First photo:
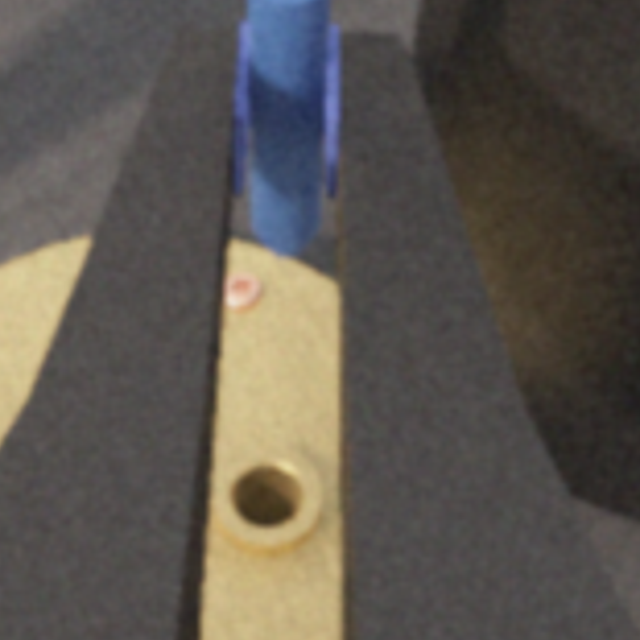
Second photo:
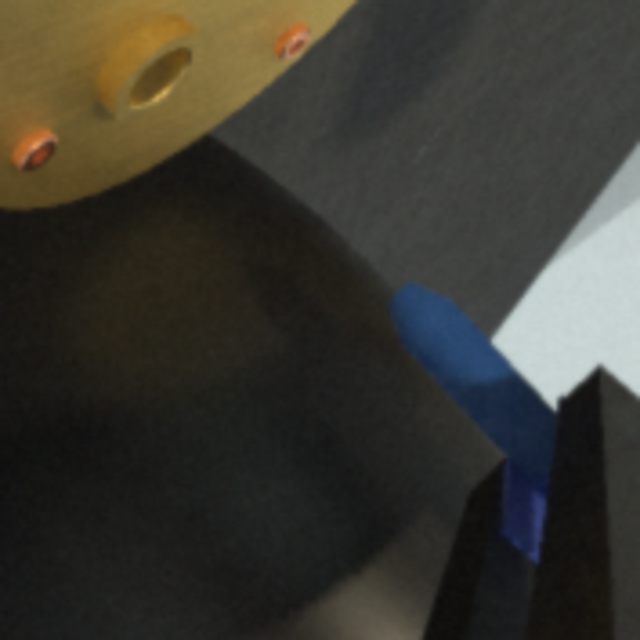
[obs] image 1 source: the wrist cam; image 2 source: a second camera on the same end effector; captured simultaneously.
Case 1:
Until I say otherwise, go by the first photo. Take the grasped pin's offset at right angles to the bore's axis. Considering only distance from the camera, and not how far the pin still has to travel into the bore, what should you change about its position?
Move it closer to the camera
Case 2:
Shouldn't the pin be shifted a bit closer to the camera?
Yes
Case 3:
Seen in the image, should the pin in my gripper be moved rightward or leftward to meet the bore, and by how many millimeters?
Leftward, 1.6 mm
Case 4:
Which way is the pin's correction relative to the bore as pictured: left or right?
Left
